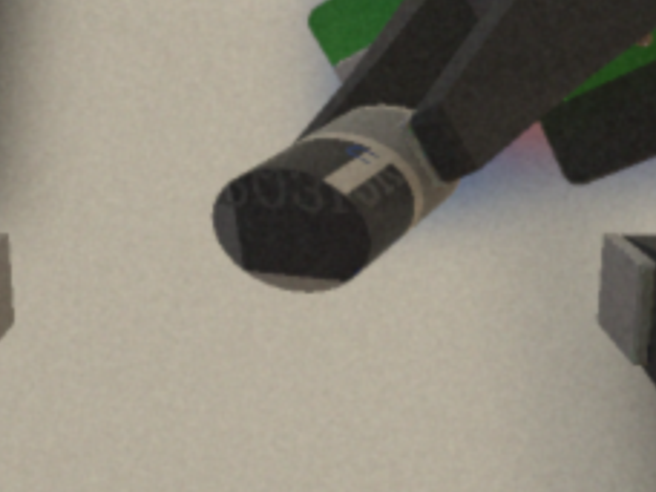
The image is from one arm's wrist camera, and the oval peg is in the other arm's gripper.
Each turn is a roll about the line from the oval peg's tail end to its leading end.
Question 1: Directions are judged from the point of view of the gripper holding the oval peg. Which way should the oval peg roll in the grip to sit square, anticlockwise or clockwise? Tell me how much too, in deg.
clockwise, 24°
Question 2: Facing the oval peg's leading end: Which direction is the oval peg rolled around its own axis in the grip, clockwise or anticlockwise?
clockwise
